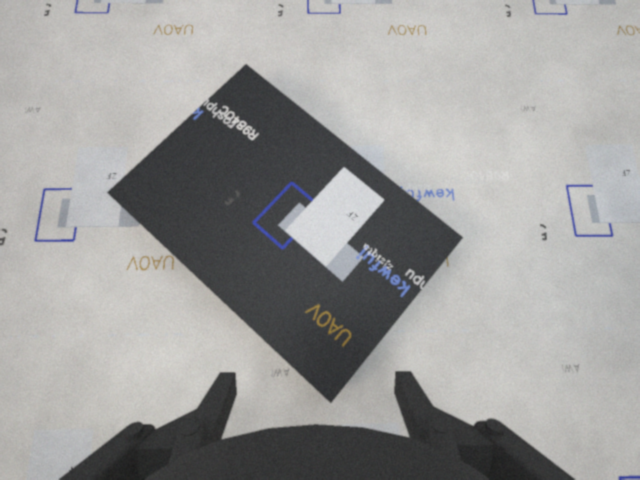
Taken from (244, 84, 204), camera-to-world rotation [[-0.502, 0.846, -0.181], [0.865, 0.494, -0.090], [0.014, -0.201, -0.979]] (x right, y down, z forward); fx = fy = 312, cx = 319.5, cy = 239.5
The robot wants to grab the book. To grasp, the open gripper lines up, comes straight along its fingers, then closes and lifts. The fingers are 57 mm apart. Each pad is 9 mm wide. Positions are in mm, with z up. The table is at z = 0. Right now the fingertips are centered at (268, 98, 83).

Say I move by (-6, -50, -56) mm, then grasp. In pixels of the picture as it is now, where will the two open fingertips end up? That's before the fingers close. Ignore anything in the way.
(192, 300) and (295, 299)

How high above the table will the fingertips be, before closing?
27 mm

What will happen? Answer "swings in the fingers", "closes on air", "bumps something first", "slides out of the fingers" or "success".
closes on air

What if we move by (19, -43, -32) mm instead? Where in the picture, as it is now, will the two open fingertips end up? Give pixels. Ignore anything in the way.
(152, 354) and (276, 353)

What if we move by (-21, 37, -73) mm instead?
(340, 352) and (436, 352)

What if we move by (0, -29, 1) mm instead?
(169, 341) and (325, 340)

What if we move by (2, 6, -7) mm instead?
(251, 393) and (401, 392)

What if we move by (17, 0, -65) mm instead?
(248, 382) and (351, 381)

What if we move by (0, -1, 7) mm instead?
(228, 387) and (397, 386)
